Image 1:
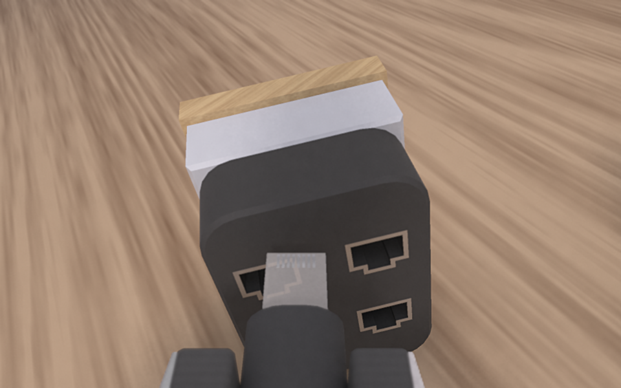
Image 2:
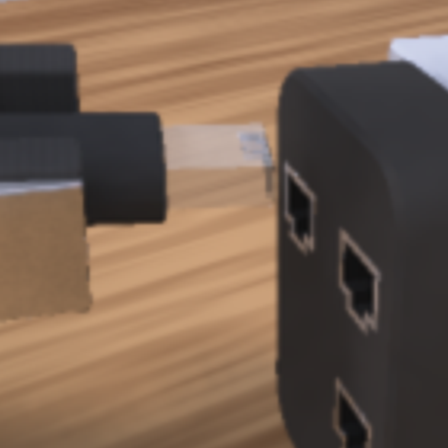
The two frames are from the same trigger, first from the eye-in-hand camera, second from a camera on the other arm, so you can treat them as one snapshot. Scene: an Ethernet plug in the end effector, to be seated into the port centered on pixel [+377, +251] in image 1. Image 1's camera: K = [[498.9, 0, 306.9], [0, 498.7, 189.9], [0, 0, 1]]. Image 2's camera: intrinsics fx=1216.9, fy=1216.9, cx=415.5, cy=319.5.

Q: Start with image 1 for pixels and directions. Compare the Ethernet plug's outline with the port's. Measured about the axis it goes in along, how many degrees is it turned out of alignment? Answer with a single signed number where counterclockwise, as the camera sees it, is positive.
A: -10 degrees

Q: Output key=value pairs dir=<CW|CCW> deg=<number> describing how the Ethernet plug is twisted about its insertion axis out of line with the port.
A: dir=CW deg=10

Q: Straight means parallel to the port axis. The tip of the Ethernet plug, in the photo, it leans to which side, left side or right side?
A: right

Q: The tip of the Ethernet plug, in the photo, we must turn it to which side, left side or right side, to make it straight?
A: left

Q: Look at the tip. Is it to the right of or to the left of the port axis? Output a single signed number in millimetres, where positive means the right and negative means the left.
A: -17.5

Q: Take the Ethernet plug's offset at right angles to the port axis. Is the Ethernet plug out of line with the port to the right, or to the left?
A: left

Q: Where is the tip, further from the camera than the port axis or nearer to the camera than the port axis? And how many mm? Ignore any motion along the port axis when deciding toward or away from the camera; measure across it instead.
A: 11.9 mm nearer

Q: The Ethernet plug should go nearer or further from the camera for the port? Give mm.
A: Further, 11.9 mm.

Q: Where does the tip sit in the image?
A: (296, 263)

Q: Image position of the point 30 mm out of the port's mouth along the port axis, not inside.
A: (421, 369)

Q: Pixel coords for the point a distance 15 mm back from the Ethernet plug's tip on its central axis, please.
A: (295, 326)

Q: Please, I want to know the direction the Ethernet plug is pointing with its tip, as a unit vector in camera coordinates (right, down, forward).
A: [0.00, -0.65, 0.76]

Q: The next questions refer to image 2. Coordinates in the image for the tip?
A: (268, 164)

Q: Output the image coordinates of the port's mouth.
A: (358, 279)

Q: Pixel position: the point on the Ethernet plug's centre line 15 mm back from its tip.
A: (162, 167)

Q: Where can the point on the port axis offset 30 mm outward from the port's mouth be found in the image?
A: (143, 310)

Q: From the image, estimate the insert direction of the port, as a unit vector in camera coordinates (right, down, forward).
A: [0.92, -0.15, 0.38]

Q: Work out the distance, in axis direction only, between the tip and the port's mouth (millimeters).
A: 7.4

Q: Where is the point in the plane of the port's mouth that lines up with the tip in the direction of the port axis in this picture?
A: (316, 159)

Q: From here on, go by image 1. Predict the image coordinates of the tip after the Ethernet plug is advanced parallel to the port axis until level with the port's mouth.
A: (291, 238)
